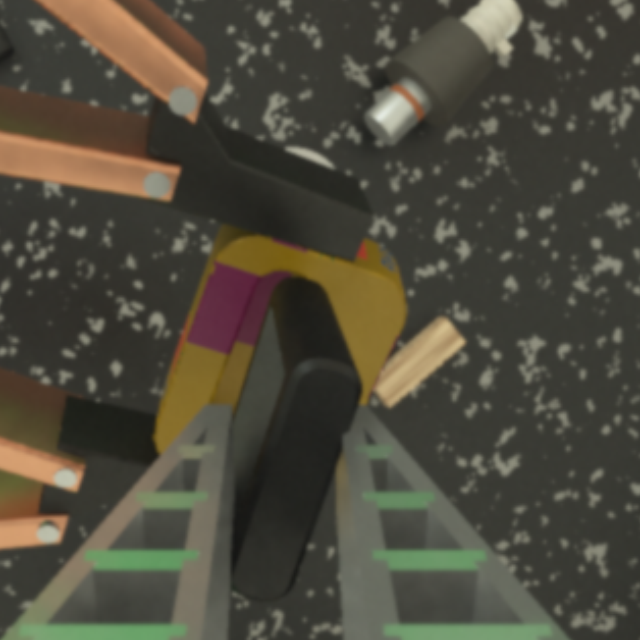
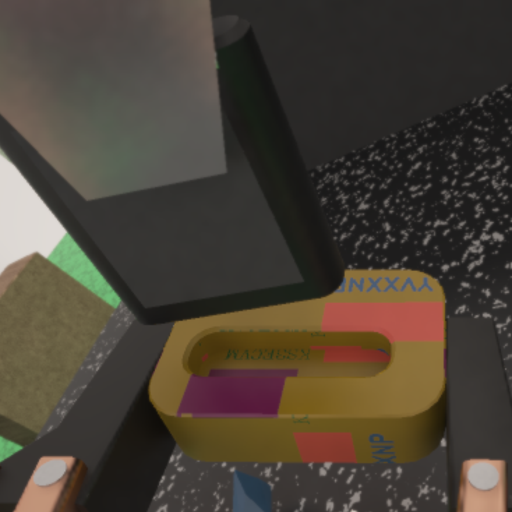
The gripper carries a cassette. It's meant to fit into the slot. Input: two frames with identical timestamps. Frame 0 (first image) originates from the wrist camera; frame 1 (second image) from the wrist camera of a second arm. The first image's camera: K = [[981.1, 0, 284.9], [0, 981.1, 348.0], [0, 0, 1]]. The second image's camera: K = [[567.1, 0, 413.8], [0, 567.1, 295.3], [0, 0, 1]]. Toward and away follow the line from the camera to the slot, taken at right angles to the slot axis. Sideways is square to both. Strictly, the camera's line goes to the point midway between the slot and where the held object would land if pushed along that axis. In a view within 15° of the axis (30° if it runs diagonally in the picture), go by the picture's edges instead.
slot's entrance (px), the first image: [259, 362]
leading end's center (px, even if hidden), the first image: [273, 375]
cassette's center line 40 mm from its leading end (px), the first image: [291, 480]
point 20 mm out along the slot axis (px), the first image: [256, 419]
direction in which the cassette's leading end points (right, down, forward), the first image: [-0.07, -0.34, 0.94]
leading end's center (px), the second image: [242, 295]
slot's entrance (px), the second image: [289, 350]
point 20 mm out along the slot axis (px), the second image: [266, 273]
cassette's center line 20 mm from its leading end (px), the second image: [187, 202]
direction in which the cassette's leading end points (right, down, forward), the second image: [0.21, 0.70, 0.68]
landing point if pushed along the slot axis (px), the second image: [260, 346]
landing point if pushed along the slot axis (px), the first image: [274, 338]
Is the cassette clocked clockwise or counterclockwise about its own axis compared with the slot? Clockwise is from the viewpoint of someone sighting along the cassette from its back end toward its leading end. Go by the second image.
counterclockwise
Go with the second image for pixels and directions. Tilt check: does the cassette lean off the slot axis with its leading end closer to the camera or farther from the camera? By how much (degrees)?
closer, 5 degrees
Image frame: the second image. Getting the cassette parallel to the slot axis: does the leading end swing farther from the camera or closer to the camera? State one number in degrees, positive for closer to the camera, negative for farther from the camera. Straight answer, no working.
-5
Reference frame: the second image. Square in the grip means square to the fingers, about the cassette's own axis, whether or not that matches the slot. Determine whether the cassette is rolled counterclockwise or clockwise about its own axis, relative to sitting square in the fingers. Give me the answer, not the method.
clockwise
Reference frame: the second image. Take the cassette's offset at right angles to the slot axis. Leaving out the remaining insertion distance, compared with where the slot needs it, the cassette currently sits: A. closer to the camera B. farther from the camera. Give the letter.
B
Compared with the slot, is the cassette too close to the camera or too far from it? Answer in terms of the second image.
Too far
